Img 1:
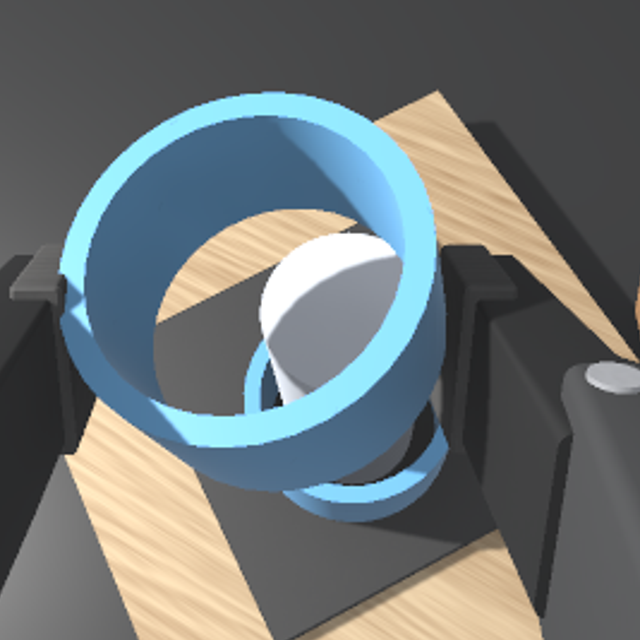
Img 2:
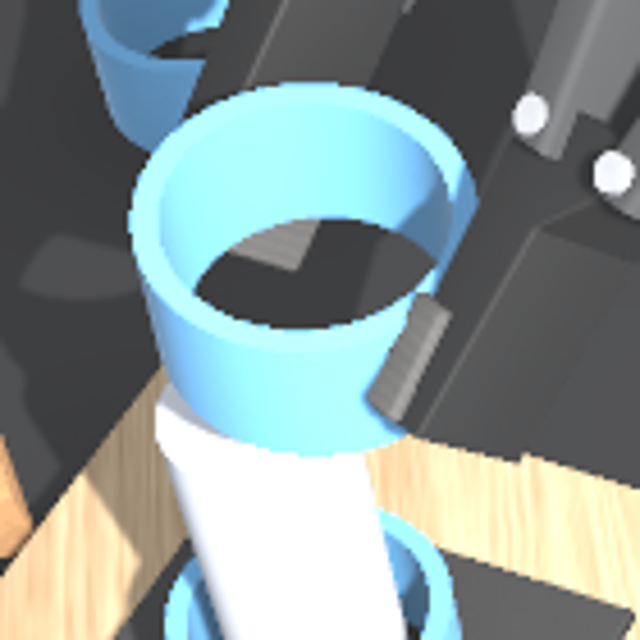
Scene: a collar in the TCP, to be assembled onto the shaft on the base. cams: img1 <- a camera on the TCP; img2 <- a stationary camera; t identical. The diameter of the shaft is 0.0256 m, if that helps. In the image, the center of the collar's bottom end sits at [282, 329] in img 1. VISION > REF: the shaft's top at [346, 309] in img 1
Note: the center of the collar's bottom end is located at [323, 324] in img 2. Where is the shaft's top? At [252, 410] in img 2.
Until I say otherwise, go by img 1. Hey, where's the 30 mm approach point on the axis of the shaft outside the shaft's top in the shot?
[341, 207]
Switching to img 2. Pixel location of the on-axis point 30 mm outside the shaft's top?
[204, 241]
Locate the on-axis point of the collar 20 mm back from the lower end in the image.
[306, 220]
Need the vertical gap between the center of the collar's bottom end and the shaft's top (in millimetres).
15.8 mm
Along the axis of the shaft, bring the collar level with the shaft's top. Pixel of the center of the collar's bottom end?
[344, 411]
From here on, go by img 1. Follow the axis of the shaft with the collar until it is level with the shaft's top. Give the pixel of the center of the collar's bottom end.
[291, 370]
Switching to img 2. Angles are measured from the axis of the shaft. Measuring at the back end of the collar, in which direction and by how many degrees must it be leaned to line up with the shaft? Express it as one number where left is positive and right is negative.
+3°
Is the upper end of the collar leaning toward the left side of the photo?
No
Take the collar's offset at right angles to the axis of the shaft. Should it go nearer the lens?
No
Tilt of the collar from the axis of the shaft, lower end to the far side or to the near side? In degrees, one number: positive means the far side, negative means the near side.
8
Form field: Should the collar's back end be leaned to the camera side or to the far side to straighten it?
The back end should be leaned 8° to the far side.
